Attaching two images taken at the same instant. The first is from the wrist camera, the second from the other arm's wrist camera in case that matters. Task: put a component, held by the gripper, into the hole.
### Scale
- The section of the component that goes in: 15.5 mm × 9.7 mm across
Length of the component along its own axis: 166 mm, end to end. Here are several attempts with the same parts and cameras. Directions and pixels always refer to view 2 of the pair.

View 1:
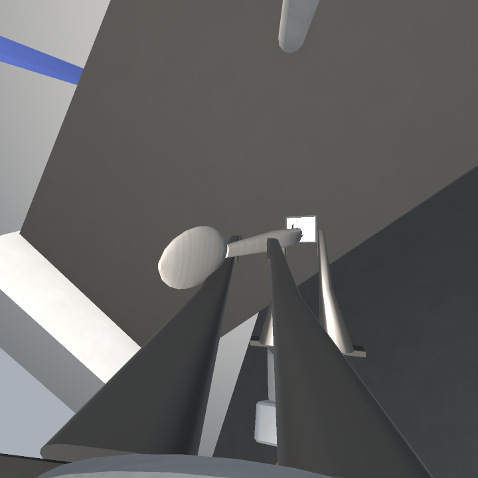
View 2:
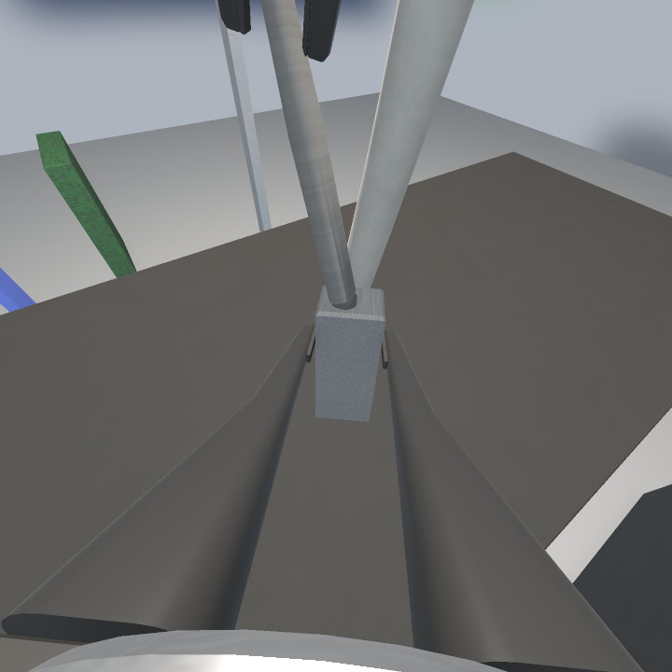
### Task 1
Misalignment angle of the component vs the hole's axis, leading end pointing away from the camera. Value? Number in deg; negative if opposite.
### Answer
-2
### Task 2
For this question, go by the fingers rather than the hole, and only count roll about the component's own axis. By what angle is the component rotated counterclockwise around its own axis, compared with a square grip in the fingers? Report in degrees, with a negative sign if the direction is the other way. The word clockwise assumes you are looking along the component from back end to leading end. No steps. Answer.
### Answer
-7
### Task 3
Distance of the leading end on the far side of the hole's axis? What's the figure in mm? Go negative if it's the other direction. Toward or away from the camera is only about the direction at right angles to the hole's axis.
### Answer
-5
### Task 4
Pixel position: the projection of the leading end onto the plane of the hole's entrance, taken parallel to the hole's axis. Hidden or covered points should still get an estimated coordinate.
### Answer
[344, 304]

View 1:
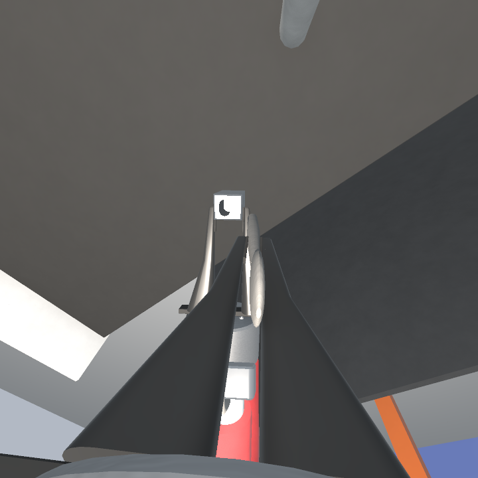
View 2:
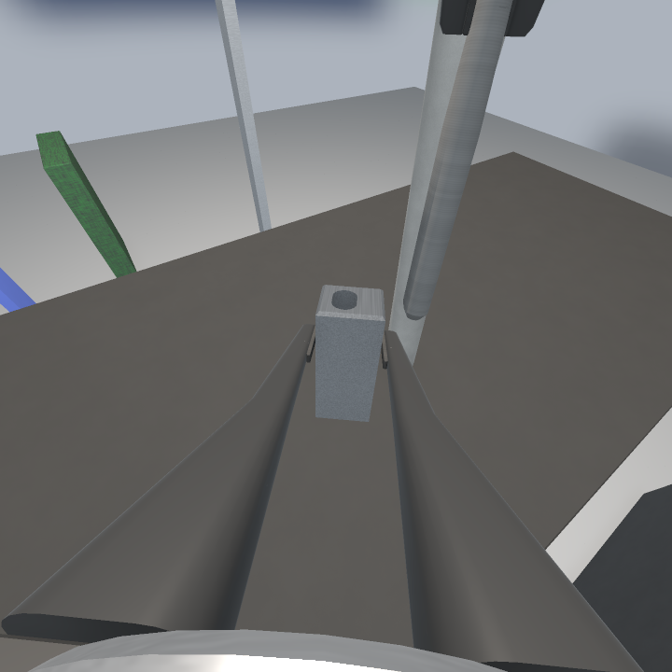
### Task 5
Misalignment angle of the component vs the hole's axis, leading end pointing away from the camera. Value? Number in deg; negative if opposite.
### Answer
0
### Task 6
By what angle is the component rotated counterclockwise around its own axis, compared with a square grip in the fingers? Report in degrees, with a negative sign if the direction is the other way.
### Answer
1
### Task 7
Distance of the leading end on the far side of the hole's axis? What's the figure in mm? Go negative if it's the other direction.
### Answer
-9
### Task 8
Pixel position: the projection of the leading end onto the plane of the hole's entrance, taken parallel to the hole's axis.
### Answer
[412, 319]

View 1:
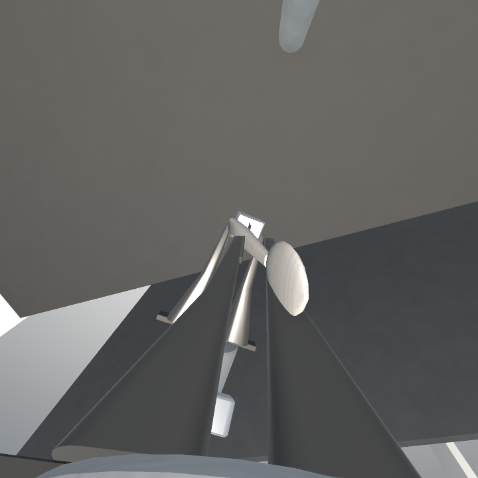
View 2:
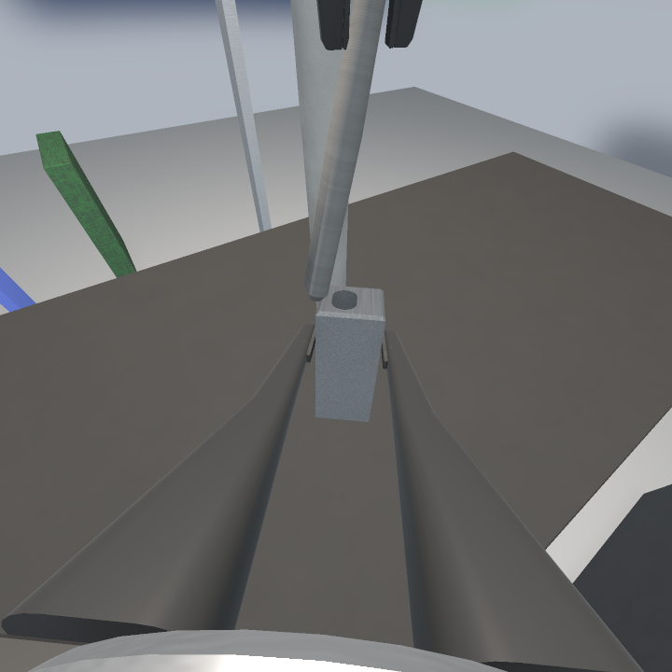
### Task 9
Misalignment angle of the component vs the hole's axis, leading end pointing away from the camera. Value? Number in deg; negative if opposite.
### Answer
0
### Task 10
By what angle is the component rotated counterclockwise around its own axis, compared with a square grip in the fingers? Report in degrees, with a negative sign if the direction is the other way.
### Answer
-1
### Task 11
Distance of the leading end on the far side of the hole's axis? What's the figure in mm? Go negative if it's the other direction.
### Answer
1
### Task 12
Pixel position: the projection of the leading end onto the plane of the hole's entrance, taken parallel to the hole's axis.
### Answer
[314, 297]
